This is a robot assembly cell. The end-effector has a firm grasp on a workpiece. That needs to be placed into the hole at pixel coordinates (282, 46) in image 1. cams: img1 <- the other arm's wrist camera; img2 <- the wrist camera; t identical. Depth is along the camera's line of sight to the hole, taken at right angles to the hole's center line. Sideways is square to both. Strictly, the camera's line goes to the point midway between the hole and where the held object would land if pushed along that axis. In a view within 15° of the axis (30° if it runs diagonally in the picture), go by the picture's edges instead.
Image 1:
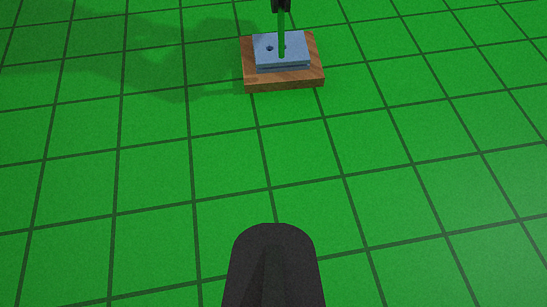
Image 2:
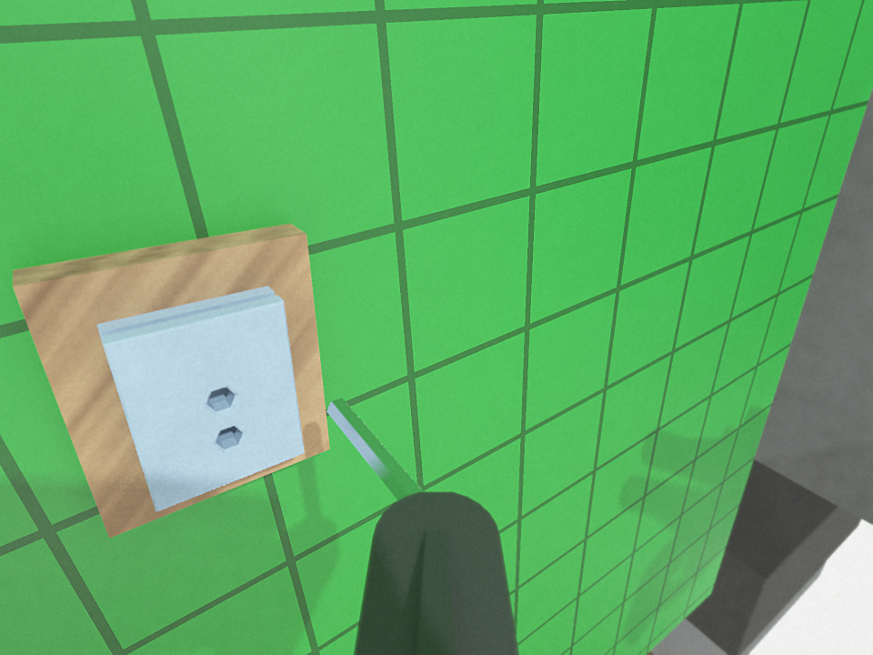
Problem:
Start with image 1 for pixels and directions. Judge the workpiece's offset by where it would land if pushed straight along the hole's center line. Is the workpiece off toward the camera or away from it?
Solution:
toward

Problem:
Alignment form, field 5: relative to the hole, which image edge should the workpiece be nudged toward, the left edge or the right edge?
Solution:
Right edge

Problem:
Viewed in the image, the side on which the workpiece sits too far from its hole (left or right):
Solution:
Left

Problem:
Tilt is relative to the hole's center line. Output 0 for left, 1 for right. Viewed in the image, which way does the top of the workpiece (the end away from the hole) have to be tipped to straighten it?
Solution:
1
